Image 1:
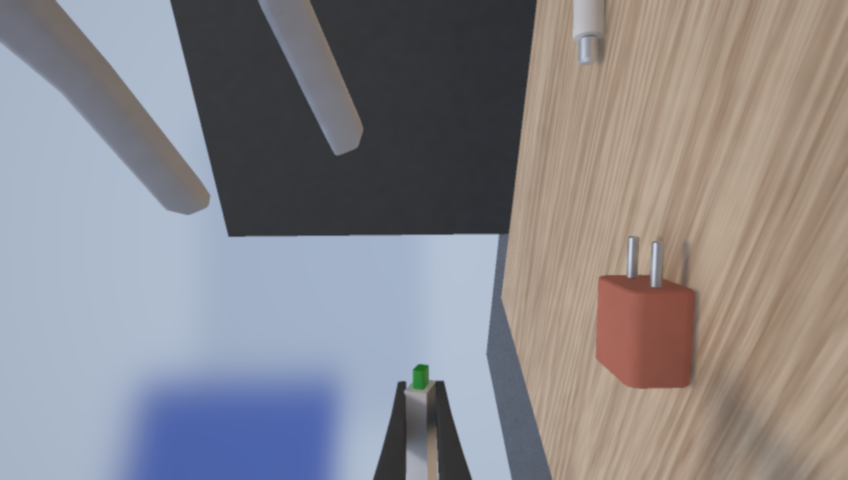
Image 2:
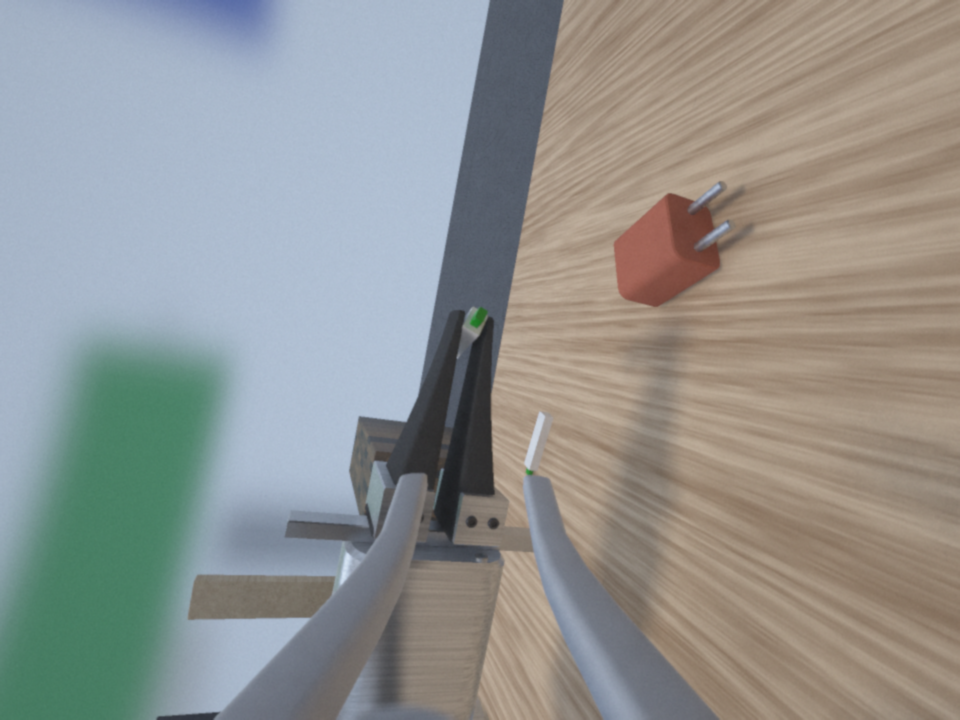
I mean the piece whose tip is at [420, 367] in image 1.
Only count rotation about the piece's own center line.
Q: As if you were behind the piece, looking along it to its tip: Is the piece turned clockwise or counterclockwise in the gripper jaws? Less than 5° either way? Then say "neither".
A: counterclockwise
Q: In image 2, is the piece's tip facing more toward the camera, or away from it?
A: toward
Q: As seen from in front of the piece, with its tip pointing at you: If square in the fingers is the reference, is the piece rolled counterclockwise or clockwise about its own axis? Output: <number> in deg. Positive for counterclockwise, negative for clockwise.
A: -21
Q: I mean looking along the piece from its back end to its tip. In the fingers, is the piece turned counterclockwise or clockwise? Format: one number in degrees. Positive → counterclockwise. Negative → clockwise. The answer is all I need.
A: 21
